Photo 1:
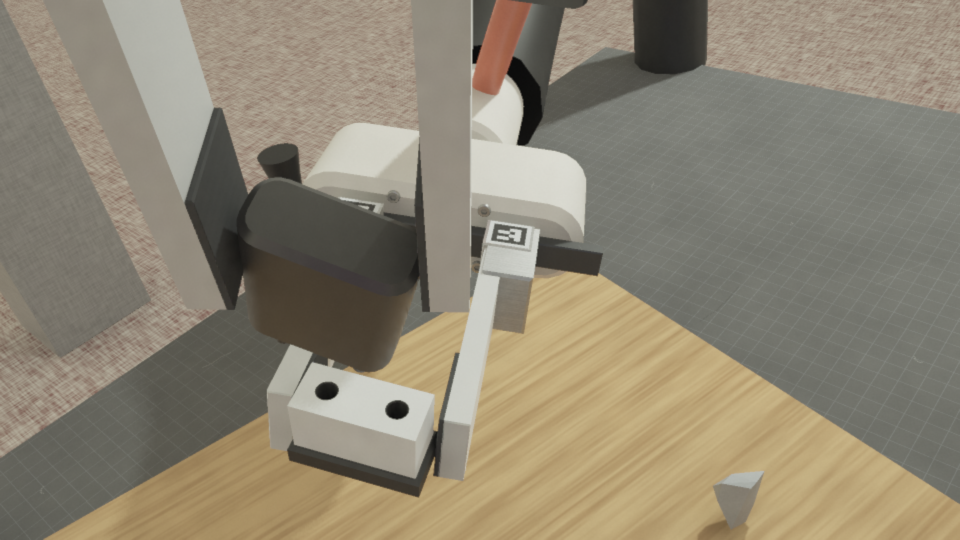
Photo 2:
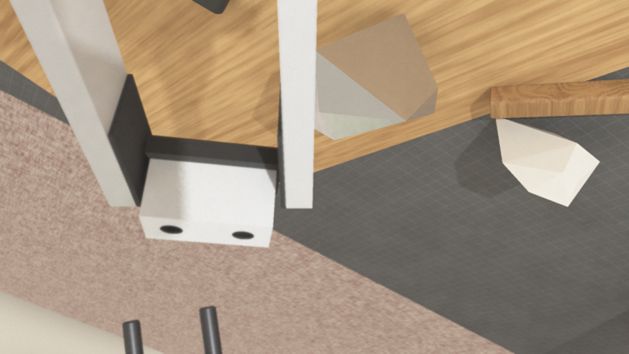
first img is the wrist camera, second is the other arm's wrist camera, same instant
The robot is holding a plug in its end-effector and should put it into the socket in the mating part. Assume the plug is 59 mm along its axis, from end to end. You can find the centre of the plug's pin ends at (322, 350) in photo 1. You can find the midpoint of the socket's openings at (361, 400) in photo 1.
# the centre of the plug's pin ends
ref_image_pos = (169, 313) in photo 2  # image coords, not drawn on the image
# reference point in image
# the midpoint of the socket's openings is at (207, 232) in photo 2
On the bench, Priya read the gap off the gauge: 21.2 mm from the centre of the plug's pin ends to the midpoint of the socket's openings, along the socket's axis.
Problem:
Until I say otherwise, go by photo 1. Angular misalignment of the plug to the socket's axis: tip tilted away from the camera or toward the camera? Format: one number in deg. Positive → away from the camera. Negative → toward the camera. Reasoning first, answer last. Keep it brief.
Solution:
If it were straight, the plug would be seen about 41° from end-on
It's seen about 20° from end-on
Its rear end leans 41 - 20 = 21° toward the camera, so its tip points away from the camera
So: 21
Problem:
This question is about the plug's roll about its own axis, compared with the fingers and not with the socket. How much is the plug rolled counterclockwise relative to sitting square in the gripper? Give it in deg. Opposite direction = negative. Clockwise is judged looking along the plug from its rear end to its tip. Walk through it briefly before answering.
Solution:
Across its tip, its midline runs from (275, 332) to (369, 367)
Square in the fingers, that would run from (271, 346) to (372, 353)
So it's rolled about 17° clockwise
So: -17
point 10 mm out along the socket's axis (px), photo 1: (359, 375)
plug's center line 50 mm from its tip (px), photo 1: (331, 256)
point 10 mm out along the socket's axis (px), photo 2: (202, 268)
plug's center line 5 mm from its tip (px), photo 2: (171, 333)
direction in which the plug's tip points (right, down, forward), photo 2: [-0.17, -0.97, 0.16]
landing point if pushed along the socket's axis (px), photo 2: (181, 236)
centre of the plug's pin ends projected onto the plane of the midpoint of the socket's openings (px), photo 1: (329, 405)
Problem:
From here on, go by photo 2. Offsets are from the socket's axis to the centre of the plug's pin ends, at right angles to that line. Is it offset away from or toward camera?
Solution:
Away
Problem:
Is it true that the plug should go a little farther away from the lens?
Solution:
No
